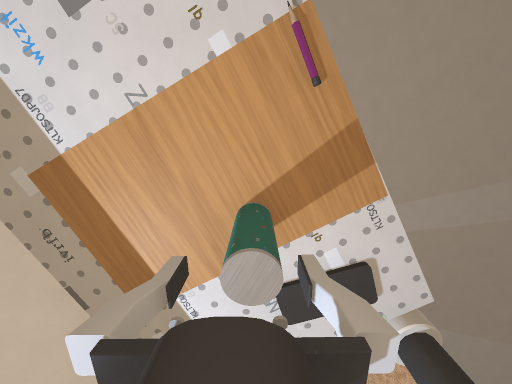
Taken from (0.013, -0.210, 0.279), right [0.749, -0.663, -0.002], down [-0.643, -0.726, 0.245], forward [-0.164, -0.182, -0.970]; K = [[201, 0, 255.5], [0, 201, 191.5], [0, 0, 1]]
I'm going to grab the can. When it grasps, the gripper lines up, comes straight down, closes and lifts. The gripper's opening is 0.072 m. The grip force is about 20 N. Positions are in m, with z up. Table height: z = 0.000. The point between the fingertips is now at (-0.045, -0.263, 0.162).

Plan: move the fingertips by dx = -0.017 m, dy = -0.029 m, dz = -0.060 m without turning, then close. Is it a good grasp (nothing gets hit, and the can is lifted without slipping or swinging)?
Yes

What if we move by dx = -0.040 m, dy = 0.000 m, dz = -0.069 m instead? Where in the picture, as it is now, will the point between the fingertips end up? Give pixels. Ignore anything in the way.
(219, 247)

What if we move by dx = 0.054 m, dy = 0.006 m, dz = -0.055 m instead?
(288, 186)

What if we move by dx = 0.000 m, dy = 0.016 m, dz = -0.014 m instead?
(229, 238)

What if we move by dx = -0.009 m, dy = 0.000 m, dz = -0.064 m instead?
(239, 231)

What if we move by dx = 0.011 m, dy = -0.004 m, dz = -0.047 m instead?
(258, 228)

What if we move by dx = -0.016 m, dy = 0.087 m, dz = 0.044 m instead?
(50, 205)

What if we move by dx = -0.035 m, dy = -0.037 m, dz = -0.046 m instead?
(245, 283)

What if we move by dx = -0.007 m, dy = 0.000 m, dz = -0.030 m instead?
(238, 247)
